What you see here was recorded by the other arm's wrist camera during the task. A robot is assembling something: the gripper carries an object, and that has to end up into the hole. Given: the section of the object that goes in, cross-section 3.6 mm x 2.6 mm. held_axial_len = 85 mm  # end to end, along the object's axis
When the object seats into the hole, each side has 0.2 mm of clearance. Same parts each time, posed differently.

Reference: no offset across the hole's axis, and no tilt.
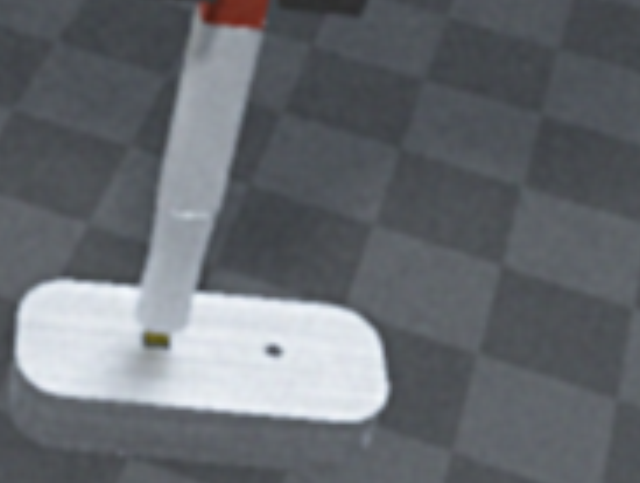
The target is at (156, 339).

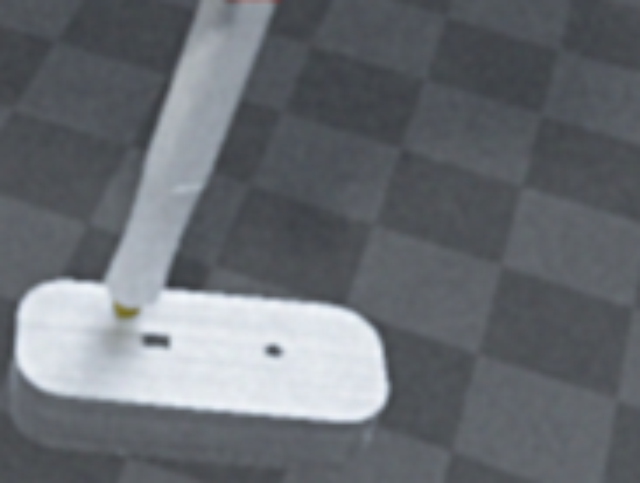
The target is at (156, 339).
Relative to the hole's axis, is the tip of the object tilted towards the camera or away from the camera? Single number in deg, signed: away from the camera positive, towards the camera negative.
-3
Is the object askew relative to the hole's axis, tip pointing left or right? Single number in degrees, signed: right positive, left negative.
-6
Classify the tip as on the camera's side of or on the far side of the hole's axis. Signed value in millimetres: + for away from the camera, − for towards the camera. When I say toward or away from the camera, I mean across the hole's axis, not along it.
3.3
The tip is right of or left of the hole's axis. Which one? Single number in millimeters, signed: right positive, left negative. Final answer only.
-5.4

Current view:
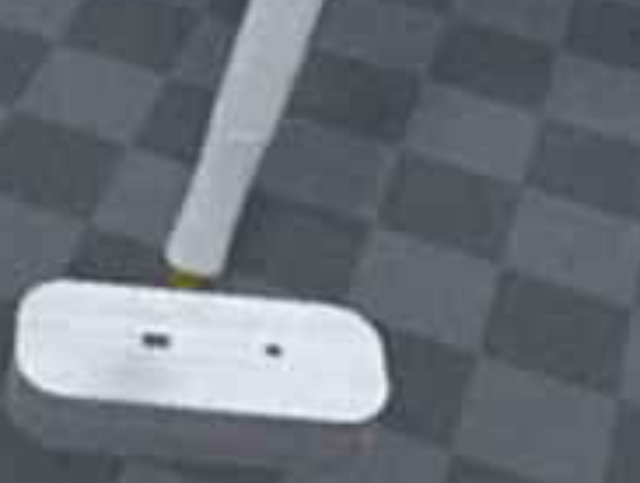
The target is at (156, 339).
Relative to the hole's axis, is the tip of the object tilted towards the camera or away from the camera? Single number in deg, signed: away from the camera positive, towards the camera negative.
-9
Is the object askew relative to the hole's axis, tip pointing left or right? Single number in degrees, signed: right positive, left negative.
-5
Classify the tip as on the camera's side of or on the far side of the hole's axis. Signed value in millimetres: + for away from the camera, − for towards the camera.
2.7
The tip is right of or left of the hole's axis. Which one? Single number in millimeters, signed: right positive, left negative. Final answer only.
2.0

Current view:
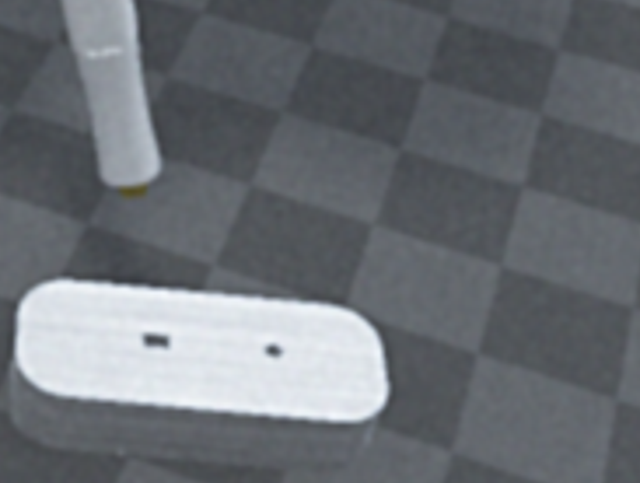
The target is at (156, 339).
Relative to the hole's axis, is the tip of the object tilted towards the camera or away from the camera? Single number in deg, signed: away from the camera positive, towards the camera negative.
5
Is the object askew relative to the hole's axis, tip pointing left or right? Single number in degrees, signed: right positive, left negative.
16
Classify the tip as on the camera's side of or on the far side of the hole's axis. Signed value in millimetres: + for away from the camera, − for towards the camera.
3.2
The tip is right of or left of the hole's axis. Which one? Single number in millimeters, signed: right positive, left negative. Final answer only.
-7.0

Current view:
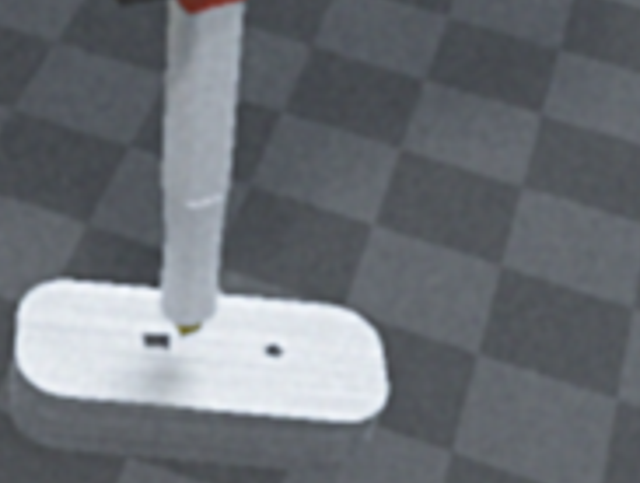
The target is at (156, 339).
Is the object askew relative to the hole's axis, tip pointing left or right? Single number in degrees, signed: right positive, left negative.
7
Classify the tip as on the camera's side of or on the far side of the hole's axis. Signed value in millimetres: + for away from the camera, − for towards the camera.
-0.3
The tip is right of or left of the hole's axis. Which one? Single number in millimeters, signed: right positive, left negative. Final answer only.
3.9

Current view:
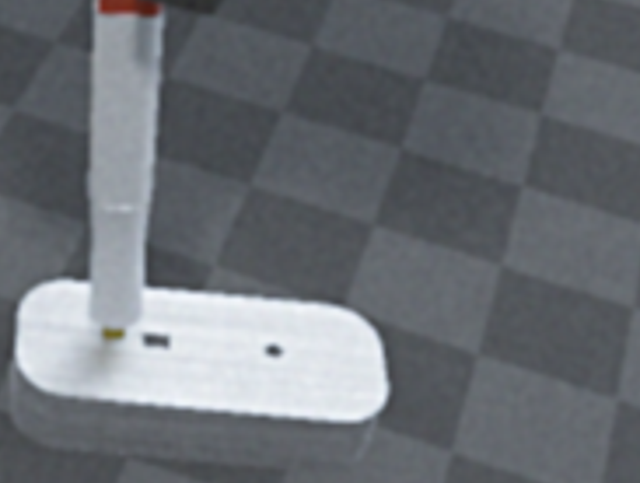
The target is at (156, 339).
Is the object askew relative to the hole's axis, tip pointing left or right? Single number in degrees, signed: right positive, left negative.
6
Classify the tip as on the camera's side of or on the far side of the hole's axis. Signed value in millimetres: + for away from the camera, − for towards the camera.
-1.3
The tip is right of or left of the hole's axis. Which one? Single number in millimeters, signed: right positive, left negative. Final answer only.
-6.1

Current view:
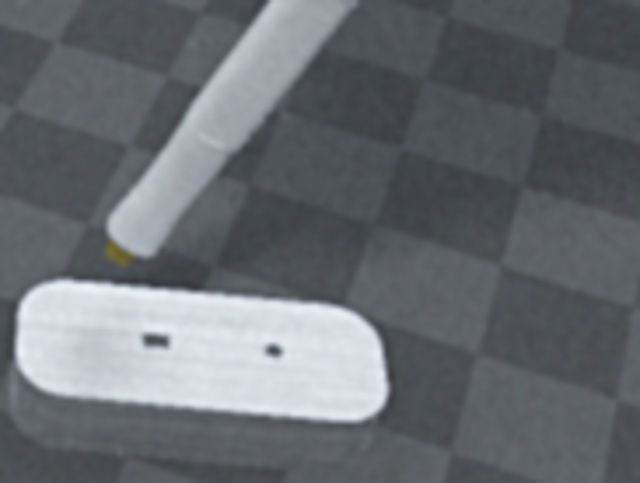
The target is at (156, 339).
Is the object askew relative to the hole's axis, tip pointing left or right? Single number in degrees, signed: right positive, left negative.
-21
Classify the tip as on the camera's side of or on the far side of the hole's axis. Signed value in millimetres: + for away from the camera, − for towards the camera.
6.3
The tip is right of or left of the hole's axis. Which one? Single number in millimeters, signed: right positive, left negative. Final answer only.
-8.1
